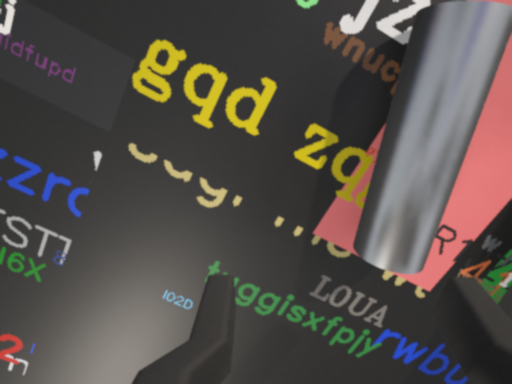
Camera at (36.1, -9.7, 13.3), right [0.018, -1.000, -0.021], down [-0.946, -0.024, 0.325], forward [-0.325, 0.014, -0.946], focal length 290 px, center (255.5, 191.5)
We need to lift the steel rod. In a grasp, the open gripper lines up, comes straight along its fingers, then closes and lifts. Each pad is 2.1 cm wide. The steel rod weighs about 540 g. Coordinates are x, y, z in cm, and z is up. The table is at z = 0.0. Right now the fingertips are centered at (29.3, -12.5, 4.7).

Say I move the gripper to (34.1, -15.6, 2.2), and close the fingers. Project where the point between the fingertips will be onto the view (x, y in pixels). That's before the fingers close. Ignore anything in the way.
(413, 151)

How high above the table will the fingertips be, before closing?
2.2 cm

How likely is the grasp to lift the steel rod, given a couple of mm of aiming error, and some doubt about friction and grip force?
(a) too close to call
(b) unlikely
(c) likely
a

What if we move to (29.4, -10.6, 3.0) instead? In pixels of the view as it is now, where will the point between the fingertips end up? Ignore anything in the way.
(279, 264)

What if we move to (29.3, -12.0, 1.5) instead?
(308, 249)

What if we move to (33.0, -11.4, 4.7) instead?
(312, 195)

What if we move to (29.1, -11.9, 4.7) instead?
(318, 299)

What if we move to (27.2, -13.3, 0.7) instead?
(328, 278)

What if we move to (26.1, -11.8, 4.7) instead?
(309, 363)
